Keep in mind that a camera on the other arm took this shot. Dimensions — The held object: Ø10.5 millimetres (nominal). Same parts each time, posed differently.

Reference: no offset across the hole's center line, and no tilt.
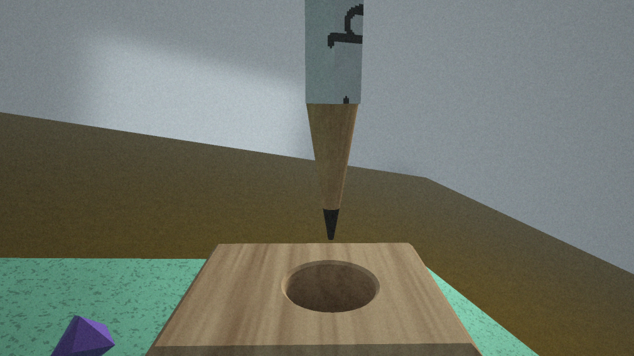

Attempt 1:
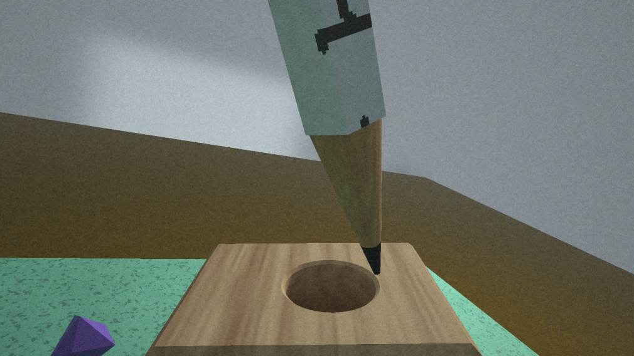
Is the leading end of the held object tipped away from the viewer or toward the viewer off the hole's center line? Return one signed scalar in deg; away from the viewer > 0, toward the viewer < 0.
17.0
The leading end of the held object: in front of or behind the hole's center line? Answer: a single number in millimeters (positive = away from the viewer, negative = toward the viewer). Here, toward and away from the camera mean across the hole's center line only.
-12.8
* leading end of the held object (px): (376, 272)
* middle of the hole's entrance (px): (330, 282)
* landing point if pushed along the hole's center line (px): (374, 328)
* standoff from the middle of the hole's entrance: 9.7 mm

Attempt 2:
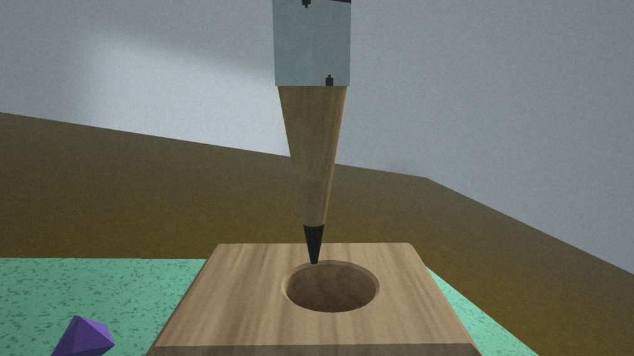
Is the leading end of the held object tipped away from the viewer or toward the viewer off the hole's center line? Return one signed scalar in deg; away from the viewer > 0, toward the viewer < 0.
0.8
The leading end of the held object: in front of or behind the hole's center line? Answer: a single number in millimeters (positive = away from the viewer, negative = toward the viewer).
-14.5
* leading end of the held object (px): (314, 262)
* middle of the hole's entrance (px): (330, 282)
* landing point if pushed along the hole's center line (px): (314, 331)
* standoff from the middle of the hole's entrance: 11.8 mm

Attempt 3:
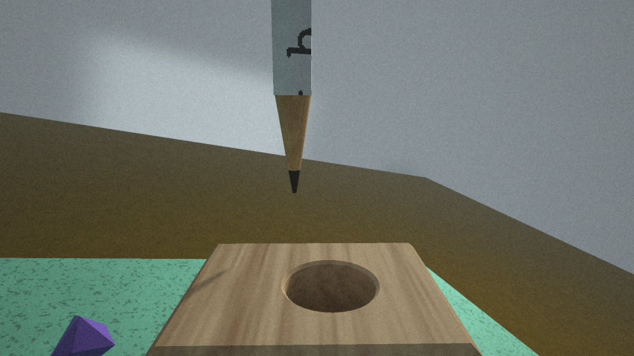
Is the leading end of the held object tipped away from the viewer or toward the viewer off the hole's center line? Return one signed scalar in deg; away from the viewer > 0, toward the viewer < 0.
0.0
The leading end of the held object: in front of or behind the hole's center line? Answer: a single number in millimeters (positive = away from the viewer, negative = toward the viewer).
27.8
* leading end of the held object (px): (294, 192)
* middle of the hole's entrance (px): (330, 282)
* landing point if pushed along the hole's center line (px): (295, 229)
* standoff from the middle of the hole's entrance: 10.3 mm

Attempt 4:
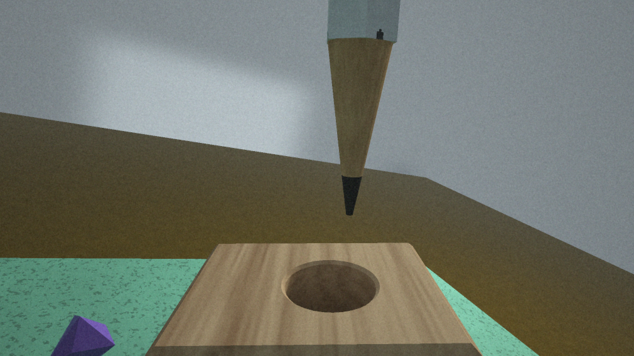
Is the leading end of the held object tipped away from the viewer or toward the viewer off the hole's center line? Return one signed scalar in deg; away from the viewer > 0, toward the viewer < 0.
-0.4
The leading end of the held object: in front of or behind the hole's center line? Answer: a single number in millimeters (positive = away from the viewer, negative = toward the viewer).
-9.9
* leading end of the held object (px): (349, 214)
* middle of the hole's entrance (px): (330, 282)
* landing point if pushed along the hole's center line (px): (347, 314)
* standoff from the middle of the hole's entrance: 17.7 mm

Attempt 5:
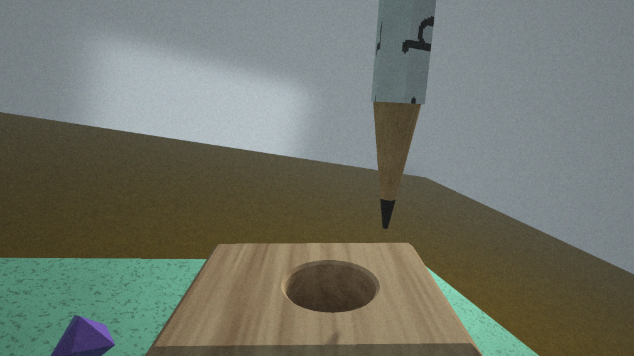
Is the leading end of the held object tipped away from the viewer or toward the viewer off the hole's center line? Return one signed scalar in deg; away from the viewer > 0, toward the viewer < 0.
-2.2
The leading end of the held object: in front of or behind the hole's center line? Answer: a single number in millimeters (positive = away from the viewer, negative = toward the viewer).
7.3
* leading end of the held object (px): (385, 227)
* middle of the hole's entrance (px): (330, 282)
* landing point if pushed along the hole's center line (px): (383, 268)
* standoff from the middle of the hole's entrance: 9.1 mm

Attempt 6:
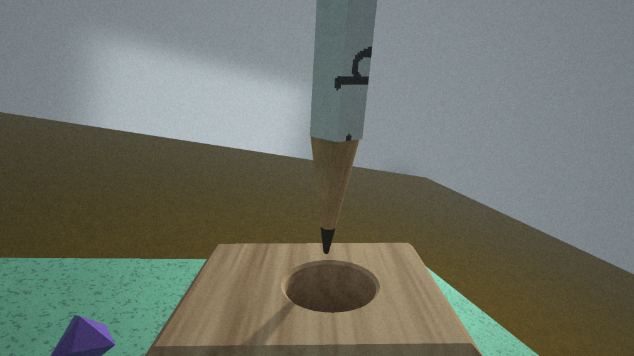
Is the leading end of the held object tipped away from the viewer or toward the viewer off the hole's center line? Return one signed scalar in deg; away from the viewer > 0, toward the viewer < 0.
8.1
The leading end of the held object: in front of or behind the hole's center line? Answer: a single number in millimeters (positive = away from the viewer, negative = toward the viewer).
5.0
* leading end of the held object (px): (326, 252)
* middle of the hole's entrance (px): (330, 282)
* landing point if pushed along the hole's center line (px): (325, 269)
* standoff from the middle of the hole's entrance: 4.0 mm

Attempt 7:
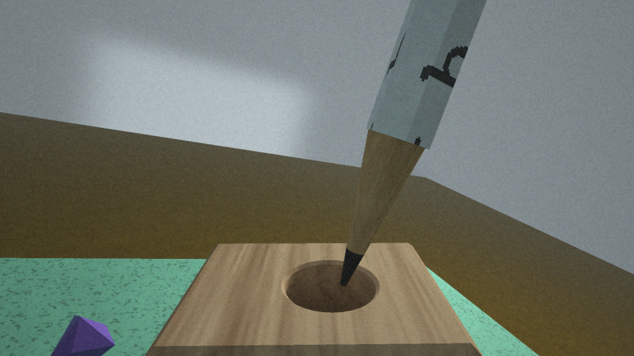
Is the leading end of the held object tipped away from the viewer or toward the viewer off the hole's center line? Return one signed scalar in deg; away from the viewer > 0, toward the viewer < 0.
-5.2
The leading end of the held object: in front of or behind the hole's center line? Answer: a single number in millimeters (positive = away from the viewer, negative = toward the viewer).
-9.7
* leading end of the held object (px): (342, 284)
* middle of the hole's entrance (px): (330, 282)
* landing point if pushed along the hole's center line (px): (342, 313)
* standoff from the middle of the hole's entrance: 5.4 mm
